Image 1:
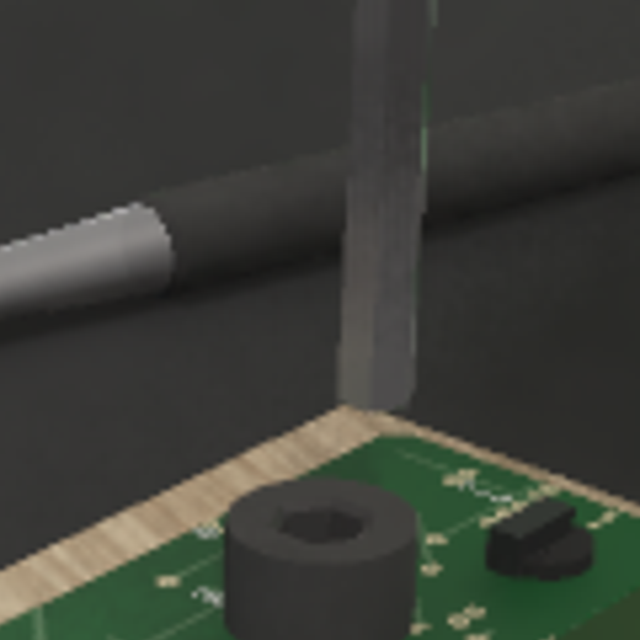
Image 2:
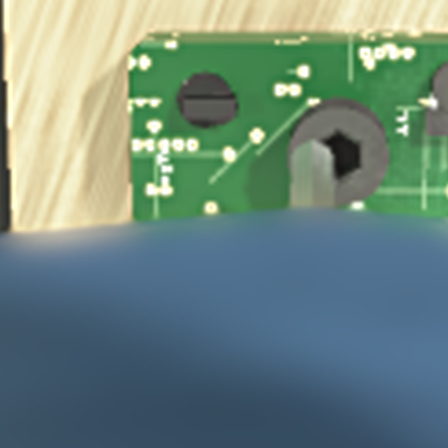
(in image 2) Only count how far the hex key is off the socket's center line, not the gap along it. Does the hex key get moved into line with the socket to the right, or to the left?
right
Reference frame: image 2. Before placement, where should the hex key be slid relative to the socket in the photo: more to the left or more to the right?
It should be slid more to the right.
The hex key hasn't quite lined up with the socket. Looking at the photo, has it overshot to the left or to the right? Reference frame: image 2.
It has overshot to the left.
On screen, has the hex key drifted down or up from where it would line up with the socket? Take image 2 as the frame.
Up
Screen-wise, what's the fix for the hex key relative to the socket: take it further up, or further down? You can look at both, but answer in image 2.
Take it further down on the screen.
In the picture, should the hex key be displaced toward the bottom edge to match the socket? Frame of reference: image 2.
Yes
